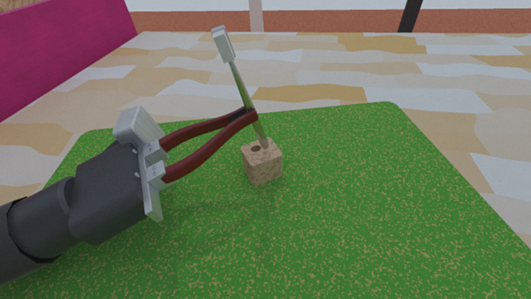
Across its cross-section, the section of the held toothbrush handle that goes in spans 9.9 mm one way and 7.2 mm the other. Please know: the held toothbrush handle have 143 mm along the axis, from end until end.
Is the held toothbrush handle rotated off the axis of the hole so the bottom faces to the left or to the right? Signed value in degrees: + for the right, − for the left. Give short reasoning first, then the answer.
Bottom at [266, 147]
50 mm back along its center line: [253, 116]
If it were straight, that would be at [264, 112]
The difference has a component of 10.8 px to the left
At about 0.96 px/mm, that's 10.8 / 0.96 = 11.3 mm
Its rear end leans asin(11.3 / 50) = 13° that way, so its bottom points to the right
Answer: 13
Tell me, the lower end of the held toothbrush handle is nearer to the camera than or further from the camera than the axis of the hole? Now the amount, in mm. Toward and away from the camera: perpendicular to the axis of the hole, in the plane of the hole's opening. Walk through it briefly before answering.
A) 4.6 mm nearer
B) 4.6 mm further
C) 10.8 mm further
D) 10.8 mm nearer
Bottom at [266, 147], hole at [255, 148]
Gap along the axis ≈ 4.6 mm
Pushed straight in, it lands at [266, 150]
Its miss has a component of 2.6 px nearer to the camera
Scale that way ≈ 0.56 px/mm
Offset = 2.6 / 0.56 = 4.6 mm
Answer: A
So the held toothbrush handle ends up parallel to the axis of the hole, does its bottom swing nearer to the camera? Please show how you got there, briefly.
Bottom at [266, 147]
50 mm back along its center line: [253, 116]
If it were straight, that would be at [264, 112]
The difference has a component of 2.3 px nearer to the camera
At about 0.55 px/mm, that's 2.3 / 0.55 = 4.2 mm
Its rear end leans asin(4.2 / 50) = 5° that way, so its bottom points further from the camera
Answer: yes
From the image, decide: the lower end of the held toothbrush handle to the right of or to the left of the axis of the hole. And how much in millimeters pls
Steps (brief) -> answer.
Bottom at [266, 147], hole at [255, 148]
Gap along the axis ≈ 4.6 mm
Pushed straight in, it lands at [266, 150]
Its miss has a component of 10.3 px to the right
Scale that way ≈ 0.82 px/mm
Offset = 10.3 / 0.82 = 12.6 mm
Answer: 12.6 mm right
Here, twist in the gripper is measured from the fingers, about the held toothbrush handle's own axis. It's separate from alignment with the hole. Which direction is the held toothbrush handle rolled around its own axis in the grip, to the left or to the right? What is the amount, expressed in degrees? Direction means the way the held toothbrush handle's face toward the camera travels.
Can't tell exactly from this view: somewhere between 24 deg left and 18 deg right. A closer look or another angle would help.
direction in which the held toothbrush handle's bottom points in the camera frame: [0.26, 0.63, 0.73]
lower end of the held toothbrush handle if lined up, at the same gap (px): [255, 145]
